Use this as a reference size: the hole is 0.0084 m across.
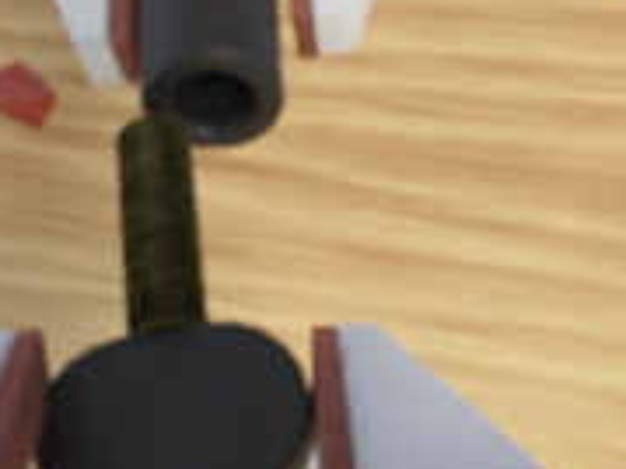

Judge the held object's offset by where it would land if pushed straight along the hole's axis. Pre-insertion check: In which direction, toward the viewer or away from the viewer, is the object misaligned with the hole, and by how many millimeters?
Away from the viewer, 4.9 mm
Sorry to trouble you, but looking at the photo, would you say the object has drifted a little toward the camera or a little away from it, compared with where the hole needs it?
away
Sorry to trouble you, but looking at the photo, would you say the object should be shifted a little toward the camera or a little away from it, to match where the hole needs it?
toward
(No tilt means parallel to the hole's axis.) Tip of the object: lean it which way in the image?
Right
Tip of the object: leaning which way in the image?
Left
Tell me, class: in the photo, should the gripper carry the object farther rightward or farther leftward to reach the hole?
It should carry it farther rightward.
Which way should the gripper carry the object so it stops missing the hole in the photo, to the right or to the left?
It should carry it to the right.
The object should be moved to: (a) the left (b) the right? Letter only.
b
